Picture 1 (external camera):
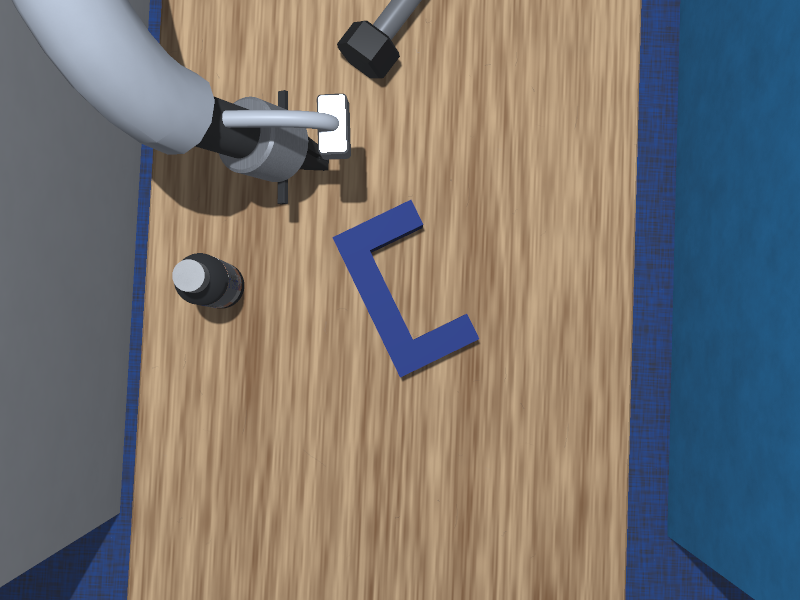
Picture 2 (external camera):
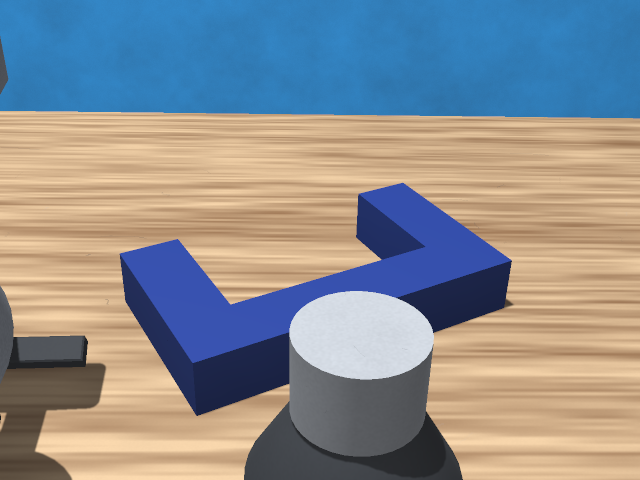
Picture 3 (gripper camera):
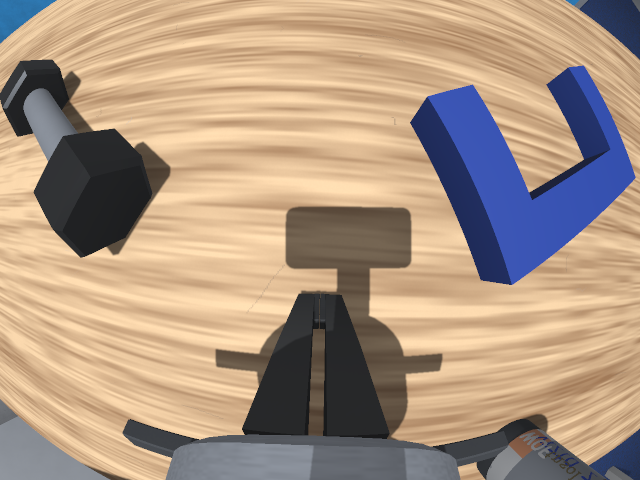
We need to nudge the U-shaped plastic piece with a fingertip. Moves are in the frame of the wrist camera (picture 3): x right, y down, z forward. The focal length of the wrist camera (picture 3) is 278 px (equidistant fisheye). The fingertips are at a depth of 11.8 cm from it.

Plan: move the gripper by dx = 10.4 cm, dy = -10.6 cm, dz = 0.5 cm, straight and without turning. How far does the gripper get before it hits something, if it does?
About 7.3 cm

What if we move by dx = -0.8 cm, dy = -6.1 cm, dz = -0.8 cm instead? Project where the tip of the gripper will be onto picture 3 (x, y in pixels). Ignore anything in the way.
[300, 152]
